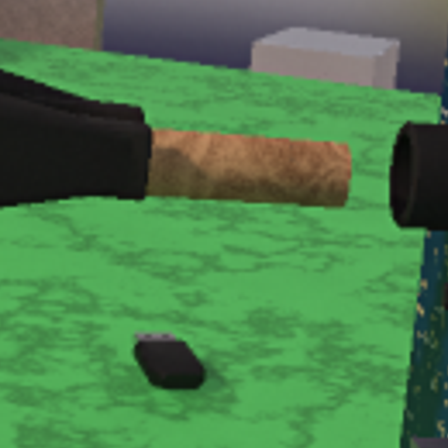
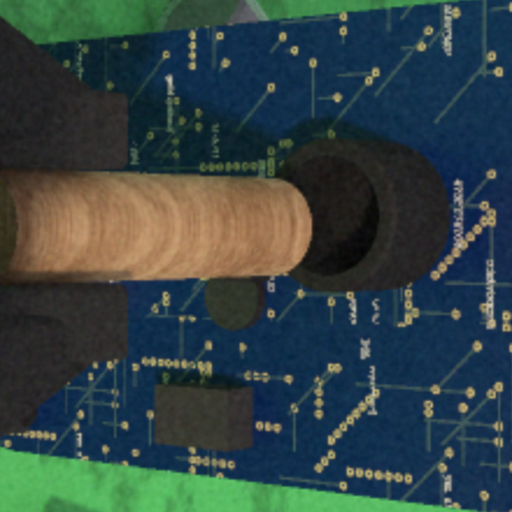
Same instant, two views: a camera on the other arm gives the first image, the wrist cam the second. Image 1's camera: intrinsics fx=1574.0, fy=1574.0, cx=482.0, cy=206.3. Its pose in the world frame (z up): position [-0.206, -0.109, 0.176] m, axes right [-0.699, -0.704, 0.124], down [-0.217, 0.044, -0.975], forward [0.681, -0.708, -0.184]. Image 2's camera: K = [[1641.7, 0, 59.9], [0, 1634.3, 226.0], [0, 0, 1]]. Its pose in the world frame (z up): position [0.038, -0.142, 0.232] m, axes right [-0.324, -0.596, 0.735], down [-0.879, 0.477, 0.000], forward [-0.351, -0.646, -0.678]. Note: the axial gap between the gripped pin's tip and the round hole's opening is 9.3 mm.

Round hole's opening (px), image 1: (401, 174)
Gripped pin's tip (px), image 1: (343, 175)
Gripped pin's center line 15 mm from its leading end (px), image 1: (245, 169)
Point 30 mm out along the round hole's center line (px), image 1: (205, 160)
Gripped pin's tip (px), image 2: (270, 226)
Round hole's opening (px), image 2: (326, 215)
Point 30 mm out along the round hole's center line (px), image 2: (145, 213)
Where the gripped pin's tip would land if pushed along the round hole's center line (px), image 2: (321, 226)
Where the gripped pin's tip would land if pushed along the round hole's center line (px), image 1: (403, 180)

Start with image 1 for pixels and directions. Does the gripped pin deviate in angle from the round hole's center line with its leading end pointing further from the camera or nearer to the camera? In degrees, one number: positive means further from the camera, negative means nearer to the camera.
0

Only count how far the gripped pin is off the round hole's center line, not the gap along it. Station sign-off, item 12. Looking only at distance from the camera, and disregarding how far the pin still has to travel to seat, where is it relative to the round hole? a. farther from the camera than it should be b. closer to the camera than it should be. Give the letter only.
b

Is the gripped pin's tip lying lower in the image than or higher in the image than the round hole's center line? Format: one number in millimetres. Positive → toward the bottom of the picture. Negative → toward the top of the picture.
0.8

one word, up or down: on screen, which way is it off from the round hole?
down
